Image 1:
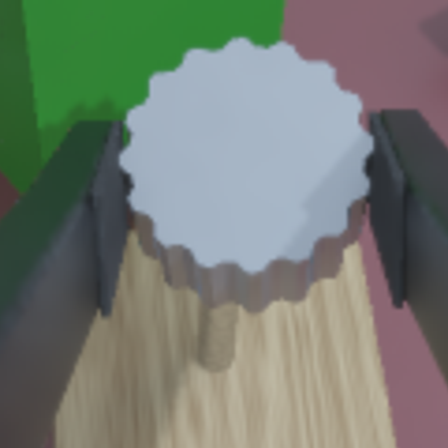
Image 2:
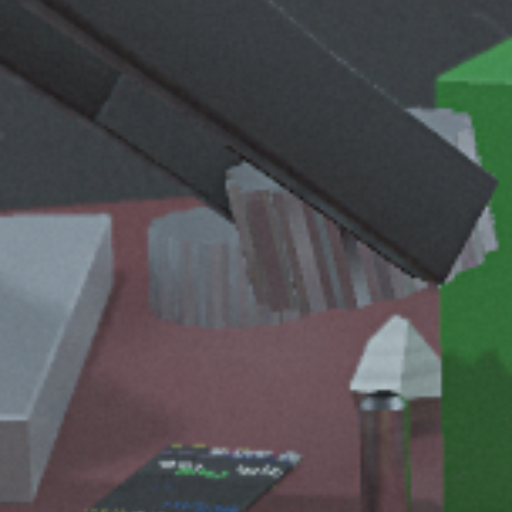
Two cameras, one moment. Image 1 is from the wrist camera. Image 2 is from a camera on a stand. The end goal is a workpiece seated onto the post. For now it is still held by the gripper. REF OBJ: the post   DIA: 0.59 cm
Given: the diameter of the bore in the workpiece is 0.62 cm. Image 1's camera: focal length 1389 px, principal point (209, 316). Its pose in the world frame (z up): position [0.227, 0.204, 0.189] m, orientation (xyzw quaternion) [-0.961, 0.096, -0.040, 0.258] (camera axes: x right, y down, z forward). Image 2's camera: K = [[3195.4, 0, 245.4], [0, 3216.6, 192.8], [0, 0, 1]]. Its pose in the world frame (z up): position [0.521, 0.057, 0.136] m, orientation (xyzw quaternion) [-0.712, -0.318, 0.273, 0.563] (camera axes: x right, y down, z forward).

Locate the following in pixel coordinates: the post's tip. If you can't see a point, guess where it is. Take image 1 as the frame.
(222, 257)

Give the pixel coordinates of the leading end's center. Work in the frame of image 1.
(248, 201)

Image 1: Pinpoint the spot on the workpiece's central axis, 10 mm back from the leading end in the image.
(246, 168)

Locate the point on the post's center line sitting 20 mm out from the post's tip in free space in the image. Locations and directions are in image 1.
(227, 168)

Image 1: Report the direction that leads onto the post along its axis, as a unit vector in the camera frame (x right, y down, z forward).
[-0.03, 0.50, 0.86]

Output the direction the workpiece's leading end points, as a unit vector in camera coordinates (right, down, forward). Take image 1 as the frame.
[0.04, 0.32, 0.95]

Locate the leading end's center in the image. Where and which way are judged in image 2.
(376, 267)

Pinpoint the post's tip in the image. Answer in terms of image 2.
(383, 394)

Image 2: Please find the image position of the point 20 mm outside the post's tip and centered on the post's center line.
(379, 227)

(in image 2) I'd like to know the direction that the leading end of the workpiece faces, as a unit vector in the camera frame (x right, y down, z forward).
[0.24, 0.94, 0.25]

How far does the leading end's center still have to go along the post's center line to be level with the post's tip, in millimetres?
16.2 mm

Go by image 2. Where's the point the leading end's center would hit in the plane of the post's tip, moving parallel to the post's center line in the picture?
(379, 402)

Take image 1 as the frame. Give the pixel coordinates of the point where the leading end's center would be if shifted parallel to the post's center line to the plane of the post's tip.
(241, 271)

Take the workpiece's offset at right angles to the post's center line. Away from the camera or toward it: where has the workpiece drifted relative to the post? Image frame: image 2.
Toward it

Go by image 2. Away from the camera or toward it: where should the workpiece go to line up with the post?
Away from it

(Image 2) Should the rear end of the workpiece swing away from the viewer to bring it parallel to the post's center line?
yes

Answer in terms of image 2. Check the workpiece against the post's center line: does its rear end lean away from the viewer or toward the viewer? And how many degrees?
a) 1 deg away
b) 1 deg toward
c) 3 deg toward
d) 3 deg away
c

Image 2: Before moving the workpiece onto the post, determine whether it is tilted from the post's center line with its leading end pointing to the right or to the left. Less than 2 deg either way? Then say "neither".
right

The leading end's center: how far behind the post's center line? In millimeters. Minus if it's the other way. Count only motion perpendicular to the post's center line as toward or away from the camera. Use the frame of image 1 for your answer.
-1.9

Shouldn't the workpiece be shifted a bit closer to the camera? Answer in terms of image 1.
No
